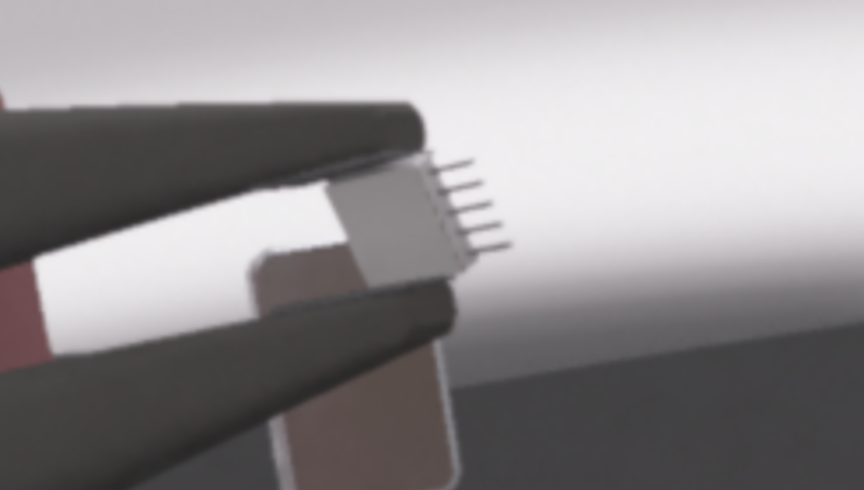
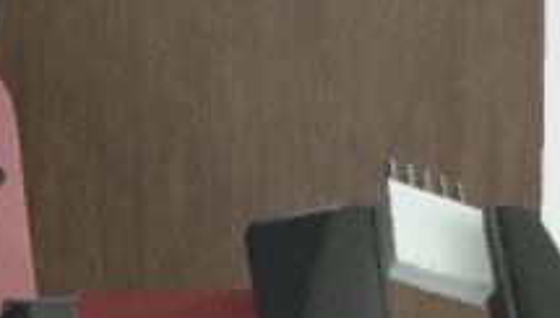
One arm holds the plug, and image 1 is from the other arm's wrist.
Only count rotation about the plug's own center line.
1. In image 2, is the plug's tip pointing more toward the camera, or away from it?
Away
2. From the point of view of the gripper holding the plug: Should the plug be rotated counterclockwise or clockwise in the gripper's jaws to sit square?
Counterclockwise
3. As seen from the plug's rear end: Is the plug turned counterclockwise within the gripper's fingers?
No
